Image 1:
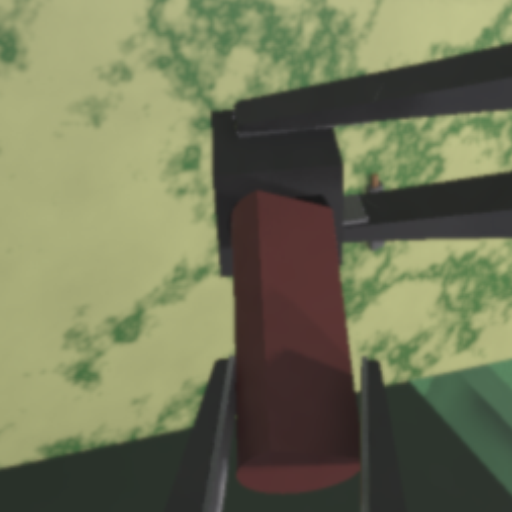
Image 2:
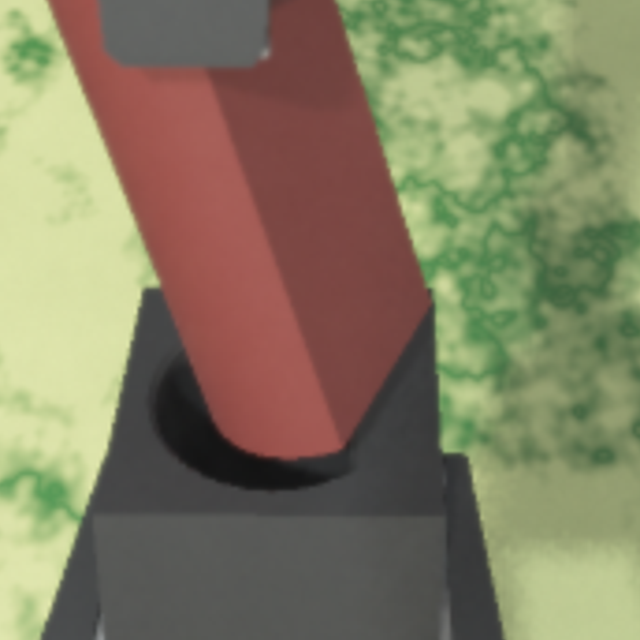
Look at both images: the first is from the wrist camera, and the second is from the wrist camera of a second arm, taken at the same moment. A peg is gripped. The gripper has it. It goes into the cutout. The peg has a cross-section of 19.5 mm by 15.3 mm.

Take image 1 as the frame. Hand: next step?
Swing the peg's rear end 2.9 deg right and 15.7 deg to the near side, pivoting on its leading end. Turn it 26.5 deg counterclockwise, as seen from its rear end. Shift the peg 0.5 mm left and 3.8 mm to the far side. Then slide it straight in.

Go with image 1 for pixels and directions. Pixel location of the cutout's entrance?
(280, 222)

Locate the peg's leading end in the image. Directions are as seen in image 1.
(282, 216)

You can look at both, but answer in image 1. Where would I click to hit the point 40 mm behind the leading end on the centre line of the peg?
(297, 421)

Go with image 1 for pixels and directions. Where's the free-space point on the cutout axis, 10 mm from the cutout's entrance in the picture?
(285, 256)

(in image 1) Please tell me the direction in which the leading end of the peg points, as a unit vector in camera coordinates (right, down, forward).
[-0.13, -0.70, 0.71]

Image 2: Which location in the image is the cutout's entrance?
(279, 389)

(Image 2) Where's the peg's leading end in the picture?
(328, 363)

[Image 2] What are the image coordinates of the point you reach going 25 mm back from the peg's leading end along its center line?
(232, 94)

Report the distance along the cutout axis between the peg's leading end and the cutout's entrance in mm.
2.8 mm

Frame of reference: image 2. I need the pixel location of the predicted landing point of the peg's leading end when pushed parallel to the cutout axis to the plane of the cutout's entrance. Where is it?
(328, 391)

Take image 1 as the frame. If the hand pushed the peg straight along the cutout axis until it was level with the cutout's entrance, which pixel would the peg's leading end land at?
(281, 207)

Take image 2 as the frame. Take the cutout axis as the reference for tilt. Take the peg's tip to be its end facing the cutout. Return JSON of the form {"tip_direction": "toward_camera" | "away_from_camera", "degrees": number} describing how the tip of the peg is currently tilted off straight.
{"tip_direction": "toward_camera", "degrees": 2.6}
